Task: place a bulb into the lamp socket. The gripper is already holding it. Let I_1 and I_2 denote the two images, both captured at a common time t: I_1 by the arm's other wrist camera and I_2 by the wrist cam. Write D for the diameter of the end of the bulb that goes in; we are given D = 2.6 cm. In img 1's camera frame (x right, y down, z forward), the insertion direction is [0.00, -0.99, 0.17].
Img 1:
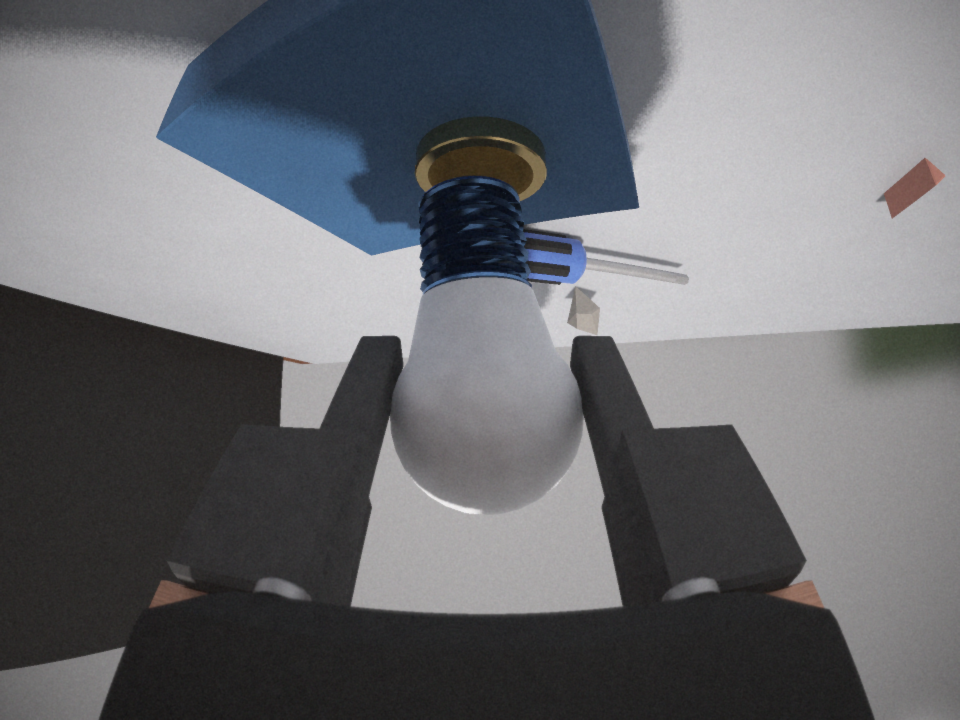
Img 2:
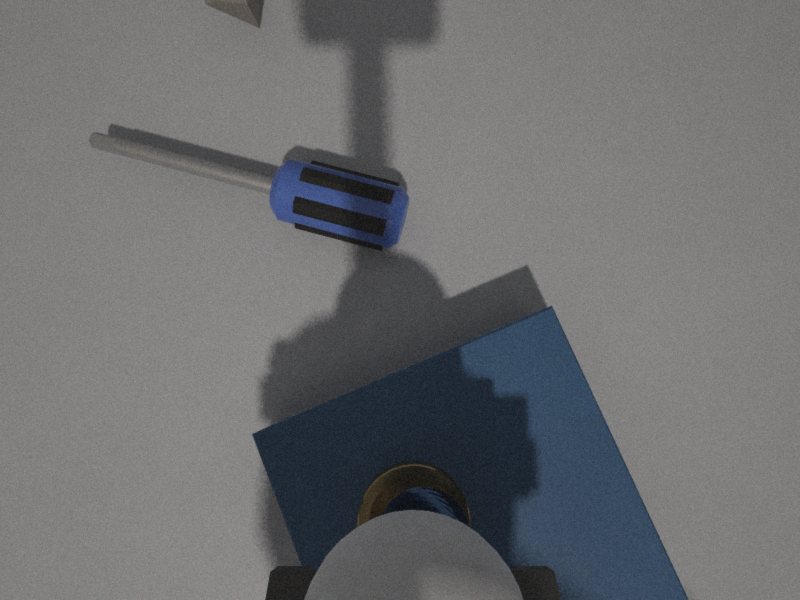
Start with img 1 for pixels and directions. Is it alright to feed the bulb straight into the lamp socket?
No. Tilt the bulb's rear end 5° left, pivoting on its leading end. Shift the bulb 2.7 mm right. Then push it straight in.
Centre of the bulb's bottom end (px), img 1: [469, 202]
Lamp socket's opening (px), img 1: [480, 177]
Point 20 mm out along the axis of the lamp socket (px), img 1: [480, 246]
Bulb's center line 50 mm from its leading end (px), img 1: [485, 403]
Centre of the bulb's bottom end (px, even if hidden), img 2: [424, 531]
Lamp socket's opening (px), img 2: [414, 523]
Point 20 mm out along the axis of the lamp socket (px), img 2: [416, 547]
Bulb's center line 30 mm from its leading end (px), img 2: [419, 578]
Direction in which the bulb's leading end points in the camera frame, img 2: [0.08, 0.10, 0.99]
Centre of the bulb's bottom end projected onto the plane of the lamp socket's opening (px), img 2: [423, 522]
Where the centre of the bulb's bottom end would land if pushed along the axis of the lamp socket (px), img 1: [469, 177]
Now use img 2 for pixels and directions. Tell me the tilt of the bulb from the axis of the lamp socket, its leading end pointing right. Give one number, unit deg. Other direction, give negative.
5
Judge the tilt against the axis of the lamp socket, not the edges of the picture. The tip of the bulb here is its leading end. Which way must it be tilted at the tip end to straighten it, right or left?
left
